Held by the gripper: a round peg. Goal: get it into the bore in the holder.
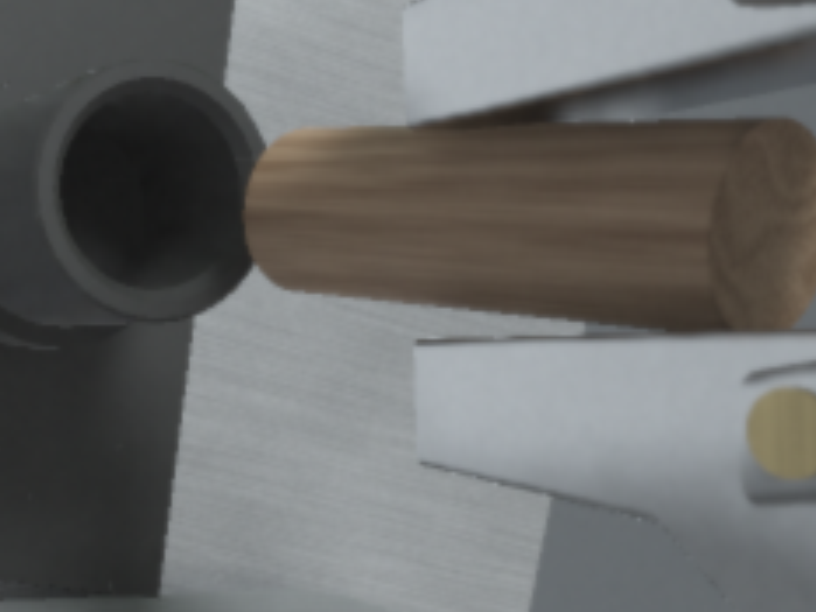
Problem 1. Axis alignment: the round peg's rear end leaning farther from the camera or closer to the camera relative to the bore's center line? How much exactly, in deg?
Farther, 12.7°
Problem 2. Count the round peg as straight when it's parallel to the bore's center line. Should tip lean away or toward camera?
away
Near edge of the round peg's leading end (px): (244, 225)
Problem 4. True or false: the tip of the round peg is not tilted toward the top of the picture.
False
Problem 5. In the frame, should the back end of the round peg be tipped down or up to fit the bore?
up
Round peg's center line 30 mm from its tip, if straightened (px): (596, 164)
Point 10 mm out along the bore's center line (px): (224, 175)
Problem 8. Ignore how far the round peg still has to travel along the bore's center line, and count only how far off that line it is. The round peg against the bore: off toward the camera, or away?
away
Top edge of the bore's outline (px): (140, 90)
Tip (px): (304, 210)
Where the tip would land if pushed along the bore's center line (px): (283, 213)
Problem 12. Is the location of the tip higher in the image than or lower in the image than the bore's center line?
Lower
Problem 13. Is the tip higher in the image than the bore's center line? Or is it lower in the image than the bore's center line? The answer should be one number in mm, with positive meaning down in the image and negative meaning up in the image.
4
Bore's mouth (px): (157, 189)
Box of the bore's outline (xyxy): [65, 89, 247, 289]
